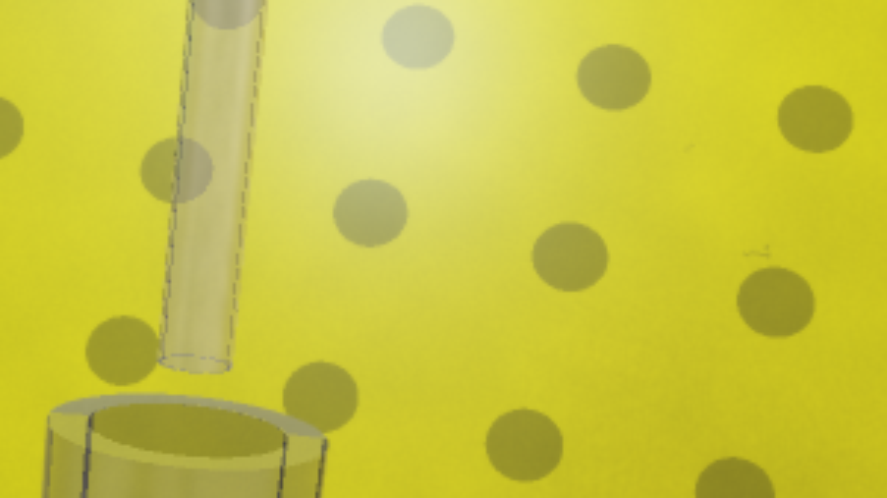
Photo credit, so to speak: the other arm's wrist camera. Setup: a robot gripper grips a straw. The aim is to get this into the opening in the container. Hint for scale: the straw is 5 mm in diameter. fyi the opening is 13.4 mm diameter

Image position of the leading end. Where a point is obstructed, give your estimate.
[194, 364]

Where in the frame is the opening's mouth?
[187, 429]

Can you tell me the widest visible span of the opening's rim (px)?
201 px

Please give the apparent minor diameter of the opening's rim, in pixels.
51 px

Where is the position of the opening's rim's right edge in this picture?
[287, 438]

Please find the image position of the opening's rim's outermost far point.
[190, 405]

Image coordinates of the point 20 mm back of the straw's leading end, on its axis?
[223, 52]

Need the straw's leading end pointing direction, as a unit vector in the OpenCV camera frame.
[-0.08, 0.94, 0.34]

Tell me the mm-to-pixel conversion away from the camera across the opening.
3.8

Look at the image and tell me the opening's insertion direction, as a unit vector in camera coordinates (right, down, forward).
[-0.09, 0.94, 0.34]

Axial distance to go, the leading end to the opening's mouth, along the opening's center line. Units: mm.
4.0 mm

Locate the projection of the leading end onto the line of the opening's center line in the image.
[193, 370]

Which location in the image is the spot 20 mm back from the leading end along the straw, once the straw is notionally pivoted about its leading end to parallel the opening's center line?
[225, 52]

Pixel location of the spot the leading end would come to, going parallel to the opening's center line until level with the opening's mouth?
[189, 422]

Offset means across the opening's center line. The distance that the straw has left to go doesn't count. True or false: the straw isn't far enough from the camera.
False

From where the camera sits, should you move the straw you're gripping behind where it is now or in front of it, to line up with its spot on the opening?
In front

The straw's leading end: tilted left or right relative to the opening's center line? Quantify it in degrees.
0°

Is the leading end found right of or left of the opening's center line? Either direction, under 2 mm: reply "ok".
ok

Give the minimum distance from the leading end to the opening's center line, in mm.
1.8 mm
